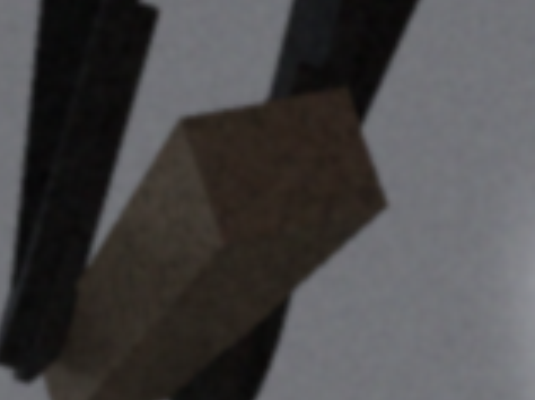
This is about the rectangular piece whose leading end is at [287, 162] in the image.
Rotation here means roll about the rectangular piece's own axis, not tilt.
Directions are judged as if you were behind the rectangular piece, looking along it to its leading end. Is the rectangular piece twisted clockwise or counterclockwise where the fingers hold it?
Clockwise
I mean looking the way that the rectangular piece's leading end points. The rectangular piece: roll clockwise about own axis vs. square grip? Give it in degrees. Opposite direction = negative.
31
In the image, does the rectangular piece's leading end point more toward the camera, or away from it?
Toward
